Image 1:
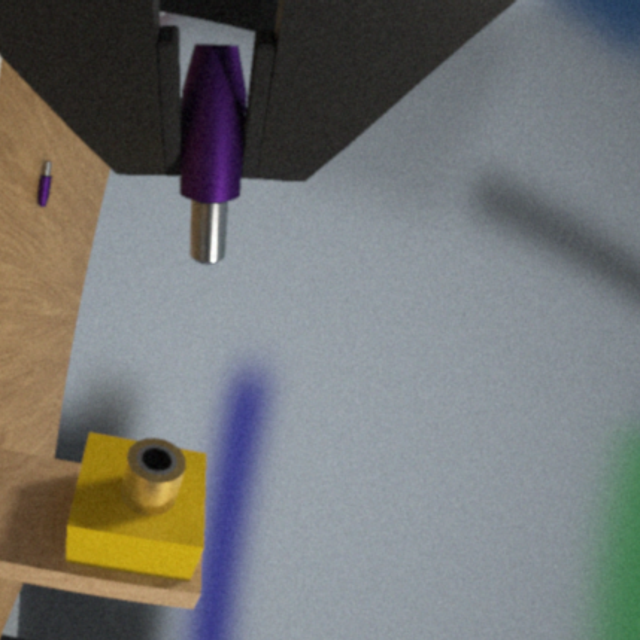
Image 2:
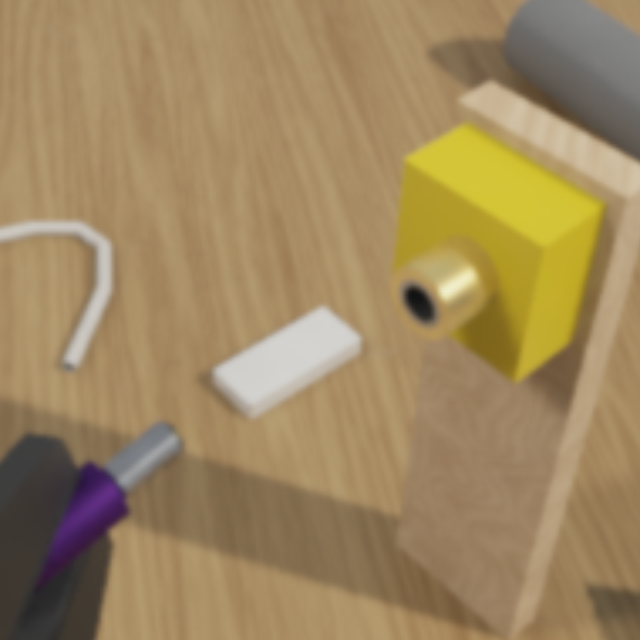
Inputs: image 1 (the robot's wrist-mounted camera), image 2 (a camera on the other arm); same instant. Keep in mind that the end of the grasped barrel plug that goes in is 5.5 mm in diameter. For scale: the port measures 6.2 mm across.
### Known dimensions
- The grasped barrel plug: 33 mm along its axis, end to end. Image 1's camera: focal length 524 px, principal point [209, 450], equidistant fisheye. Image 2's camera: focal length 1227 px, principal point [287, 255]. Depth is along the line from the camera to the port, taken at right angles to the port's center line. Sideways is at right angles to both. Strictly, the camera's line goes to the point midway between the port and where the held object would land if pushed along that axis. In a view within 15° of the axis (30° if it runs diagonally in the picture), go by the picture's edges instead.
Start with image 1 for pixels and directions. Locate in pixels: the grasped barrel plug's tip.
[207, 259]
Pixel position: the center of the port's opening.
[156, 459]
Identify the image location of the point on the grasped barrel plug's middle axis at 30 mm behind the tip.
[215, 66]
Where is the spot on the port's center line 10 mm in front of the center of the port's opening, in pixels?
[165, 424]
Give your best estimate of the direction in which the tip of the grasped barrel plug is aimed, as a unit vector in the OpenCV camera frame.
[-0.04, 0.70, 0.71]
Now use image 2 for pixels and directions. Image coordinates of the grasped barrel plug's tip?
[175, 433]
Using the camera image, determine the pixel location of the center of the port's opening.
[419, 303]
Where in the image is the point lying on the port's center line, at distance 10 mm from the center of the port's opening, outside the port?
[371, 336]
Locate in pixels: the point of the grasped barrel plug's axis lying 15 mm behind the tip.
[84, 507]
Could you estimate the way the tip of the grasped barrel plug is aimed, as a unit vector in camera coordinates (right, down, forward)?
[0.74, -0.57, 0.36]
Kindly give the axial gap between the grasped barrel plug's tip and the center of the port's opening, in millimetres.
42.2 mm
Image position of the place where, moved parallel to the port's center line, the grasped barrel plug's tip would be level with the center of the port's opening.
[398, 288]
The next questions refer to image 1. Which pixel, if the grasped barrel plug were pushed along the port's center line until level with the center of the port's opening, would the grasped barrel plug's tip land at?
[159, 444]
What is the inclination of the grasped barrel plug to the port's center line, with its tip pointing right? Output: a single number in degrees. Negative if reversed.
11.6
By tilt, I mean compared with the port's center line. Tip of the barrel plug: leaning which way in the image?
Right
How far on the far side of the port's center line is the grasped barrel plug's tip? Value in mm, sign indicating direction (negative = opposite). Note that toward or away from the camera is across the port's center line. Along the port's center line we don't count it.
4.3
